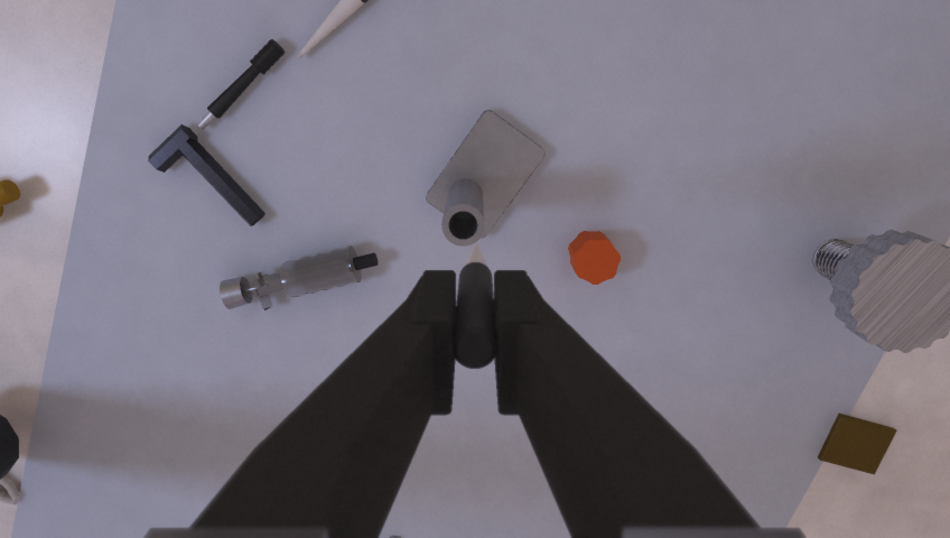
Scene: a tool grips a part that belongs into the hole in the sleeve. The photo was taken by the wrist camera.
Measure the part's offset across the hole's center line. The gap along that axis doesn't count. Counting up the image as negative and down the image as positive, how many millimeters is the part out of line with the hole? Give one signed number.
+1.7 mm
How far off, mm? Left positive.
-4.8 mm
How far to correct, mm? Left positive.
4.8 mm
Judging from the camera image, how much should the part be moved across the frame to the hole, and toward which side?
4.8 mm toward the left
